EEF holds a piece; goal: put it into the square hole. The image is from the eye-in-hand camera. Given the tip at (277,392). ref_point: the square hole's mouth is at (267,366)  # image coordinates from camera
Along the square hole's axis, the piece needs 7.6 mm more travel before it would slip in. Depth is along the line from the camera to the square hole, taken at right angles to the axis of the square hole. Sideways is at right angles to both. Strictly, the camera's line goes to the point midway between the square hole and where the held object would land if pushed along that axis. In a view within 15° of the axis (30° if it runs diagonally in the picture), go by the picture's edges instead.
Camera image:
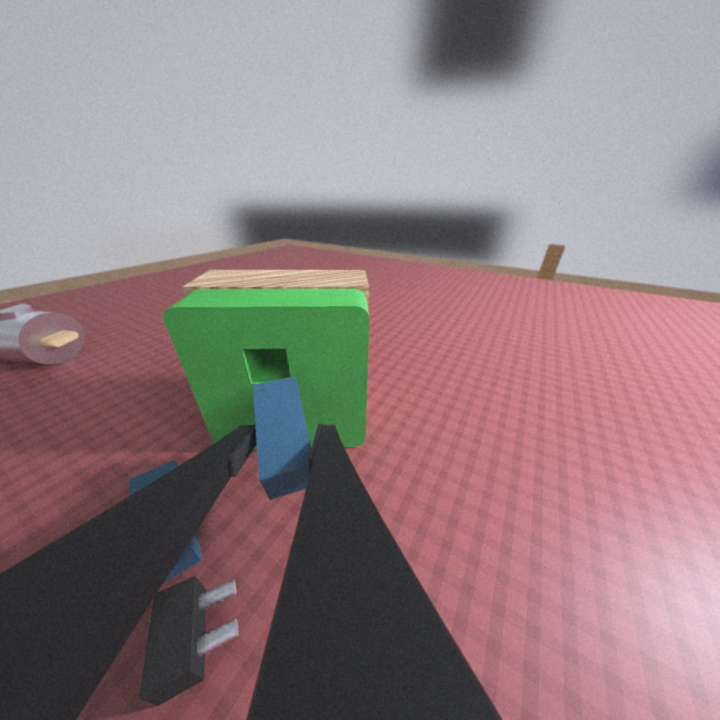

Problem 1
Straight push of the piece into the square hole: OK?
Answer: No. Swing the piece's back end 19° left and 4° closer to the camera, pivoting on its tip. Shift the piece 8.4 mm left and 6.9 mm closer to the camera. Then guide it straight in.
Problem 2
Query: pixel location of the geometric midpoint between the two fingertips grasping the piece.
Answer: (289,430)
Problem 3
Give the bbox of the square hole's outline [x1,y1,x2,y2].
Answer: [243, 349, 290, 383]
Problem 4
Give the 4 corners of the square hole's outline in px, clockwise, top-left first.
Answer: (243,350), (285,349), (290,382), (251,383)
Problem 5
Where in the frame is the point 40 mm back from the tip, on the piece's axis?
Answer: (289,473)
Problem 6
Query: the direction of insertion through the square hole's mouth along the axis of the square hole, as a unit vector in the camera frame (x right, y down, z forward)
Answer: [-0.05, -0.54, 0.84]
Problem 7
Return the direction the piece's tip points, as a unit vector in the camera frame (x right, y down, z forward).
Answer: [-0.32, -0.66, 0.68]
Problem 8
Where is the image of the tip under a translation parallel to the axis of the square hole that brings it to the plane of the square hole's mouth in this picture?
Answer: (281,383)
